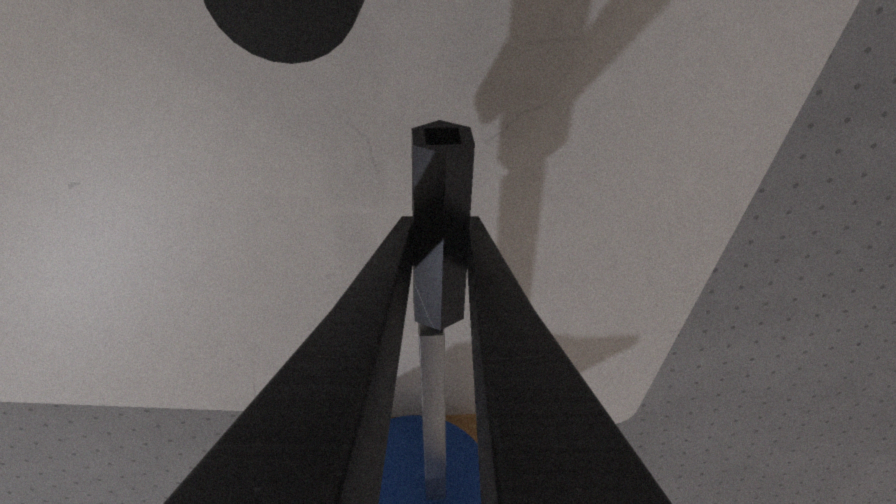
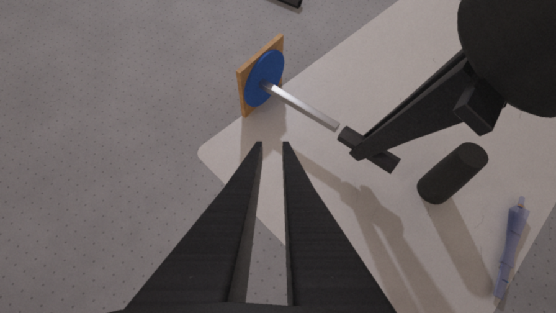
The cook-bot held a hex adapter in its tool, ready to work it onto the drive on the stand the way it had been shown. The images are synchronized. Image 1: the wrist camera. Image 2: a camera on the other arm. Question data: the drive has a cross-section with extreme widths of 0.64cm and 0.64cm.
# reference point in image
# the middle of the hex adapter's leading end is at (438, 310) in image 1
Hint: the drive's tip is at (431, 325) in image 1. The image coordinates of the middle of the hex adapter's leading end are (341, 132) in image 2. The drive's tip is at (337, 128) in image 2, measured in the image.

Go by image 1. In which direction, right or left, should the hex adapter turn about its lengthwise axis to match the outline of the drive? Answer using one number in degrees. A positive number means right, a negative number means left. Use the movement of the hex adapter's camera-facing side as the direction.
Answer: -3

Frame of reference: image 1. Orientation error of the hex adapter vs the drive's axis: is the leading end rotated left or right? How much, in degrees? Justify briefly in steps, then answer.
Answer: Leading end at (438, 310)
30 mm back along its center line: (440, 207)
If it were straight, that would be at (436, 207)
The difference has a component of 4.5 px right
At about 4.83 px/mm, that's 4.5 / 4.83 = 0.9 mm
Its rear end leans asin(0.9 / 30) = 2° that way, so its leading end points left
=> Left, 2 deg
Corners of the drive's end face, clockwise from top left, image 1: (417, 316), (443, 315), (444, 334), (418, 335)
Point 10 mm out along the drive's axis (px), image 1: (430, 295)
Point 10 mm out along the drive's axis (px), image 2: (348, 134)
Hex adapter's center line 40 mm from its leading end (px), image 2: (387, 161)
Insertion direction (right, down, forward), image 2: [-0.80, -0.53, 0.29]
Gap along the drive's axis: 4.6 mm
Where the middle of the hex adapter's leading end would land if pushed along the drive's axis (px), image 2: (336, 129)
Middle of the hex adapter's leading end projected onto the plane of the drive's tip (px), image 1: (438, 324)
